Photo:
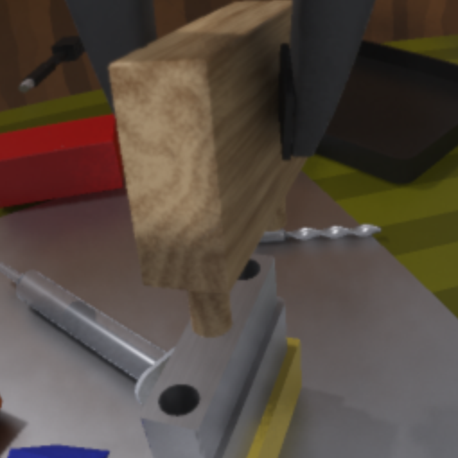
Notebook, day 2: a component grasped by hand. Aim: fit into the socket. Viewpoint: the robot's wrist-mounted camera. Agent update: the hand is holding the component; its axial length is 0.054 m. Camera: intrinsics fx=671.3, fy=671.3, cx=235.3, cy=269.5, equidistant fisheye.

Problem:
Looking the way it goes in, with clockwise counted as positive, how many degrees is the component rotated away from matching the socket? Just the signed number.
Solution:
-2

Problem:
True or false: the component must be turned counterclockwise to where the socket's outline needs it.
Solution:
False

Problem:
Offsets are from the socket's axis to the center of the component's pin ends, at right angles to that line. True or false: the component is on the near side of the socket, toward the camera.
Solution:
False

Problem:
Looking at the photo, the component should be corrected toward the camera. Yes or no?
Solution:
Yes

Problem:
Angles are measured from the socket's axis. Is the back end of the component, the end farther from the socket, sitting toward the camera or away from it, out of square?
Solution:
Away from it

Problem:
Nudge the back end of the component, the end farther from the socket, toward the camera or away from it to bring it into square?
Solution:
Toward the camera

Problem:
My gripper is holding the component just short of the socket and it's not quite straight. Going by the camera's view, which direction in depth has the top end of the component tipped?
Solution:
Away from the camera

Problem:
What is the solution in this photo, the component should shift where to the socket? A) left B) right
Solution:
A

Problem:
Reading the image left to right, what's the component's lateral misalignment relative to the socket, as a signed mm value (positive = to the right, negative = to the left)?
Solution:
+9 mm

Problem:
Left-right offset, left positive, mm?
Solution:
-9 mm

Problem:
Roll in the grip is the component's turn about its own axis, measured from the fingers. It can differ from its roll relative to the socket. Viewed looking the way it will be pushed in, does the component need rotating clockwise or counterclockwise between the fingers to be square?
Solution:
counterclockwise
